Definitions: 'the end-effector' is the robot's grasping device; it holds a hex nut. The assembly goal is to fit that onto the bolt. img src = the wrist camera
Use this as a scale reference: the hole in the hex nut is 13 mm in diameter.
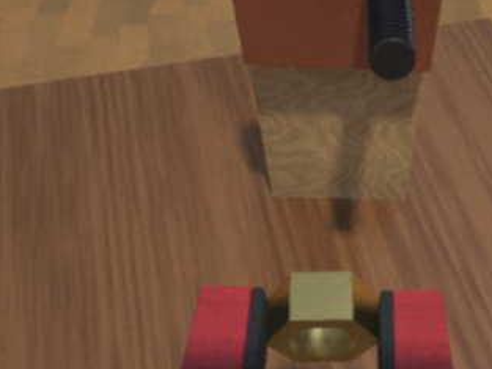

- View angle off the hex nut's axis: 60 degrees
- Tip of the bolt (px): (392, 61)
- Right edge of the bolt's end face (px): (415, 61)
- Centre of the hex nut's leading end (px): (322, 296)
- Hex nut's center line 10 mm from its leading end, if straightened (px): (321, 341)
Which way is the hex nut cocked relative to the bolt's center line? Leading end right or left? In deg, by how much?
2 degrees left
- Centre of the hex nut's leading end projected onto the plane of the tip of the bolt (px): (329, 83)
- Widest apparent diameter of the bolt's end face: 47 px
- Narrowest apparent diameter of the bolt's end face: 42 px
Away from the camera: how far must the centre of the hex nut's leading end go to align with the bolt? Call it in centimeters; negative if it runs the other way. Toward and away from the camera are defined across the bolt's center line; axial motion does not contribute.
-0.62
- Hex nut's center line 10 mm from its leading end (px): (323, 341)
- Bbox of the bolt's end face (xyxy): [369, 39, 416, 81]
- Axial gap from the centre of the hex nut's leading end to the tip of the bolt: 6.29 cm
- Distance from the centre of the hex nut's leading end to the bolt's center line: 1.69 cm
